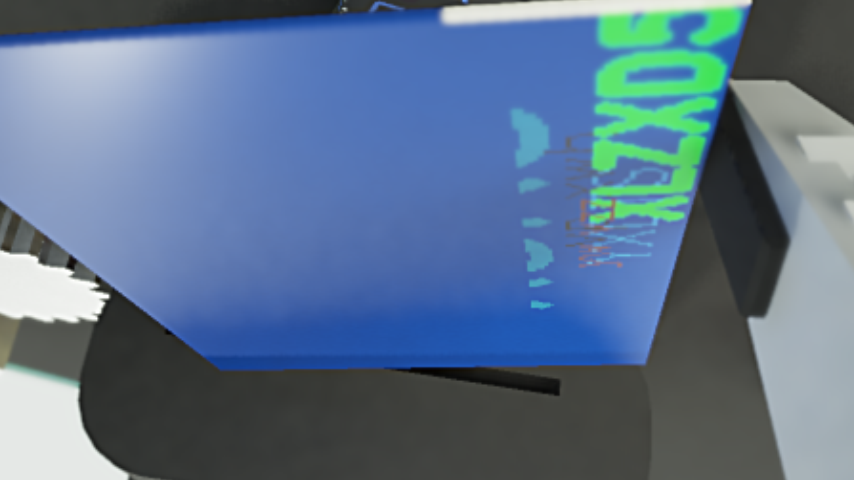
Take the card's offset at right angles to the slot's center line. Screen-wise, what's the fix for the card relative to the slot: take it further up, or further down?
Take it further up on the screen.
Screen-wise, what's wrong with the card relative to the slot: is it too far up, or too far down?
It's too far down on the screen.
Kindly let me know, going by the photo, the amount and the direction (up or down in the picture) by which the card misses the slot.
Down, 3.4 mm
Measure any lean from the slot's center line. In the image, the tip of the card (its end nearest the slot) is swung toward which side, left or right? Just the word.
right
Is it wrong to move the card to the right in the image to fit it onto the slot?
Yes
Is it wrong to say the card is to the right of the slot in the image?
No
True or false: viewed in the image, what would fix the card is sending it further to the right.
False
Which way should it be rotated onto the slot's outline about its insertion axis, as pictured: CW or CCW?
CW
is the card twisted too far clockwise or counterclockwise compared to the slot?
counterclockwise
